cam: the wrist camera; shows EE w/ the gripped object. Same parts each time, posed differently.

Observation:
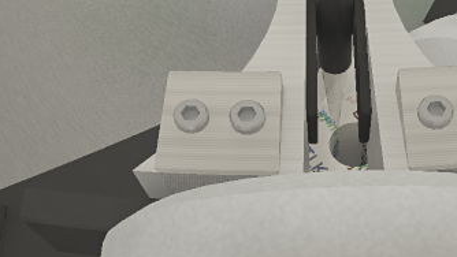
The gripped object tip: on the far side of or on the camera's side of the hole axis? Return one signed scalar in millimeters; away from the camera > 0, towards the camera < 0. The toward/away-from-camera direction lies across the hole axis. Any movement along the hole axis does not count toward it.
-0.4
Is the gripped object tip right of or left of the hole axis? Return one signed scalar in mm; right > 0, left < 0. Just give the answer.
-5.2
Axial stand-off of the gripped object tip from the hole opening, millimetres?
9.2 mm

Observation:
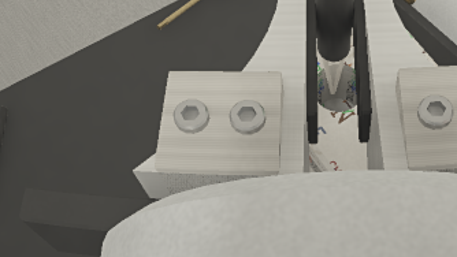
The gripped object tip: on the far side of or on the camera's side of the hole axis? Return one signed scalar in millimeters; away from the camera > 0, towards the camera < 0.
-1.5
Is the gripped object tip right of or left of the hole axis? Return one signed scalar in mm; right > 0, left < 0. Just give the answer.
-1.5
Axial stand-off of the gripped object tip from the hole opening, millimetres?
0.2 mm

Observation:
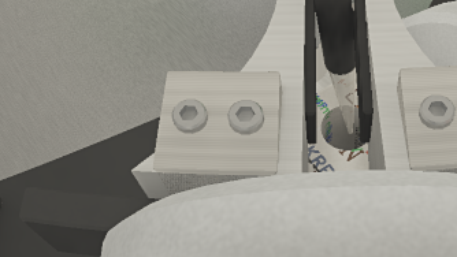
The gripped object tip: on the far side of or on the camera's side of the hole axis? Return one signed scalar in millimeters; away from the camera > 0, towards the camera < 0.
-3.4
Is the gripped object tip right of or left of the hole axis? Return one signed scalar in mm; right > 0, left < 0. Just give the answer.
1.0
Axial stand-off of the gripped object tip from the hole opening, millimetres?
4.0 mm
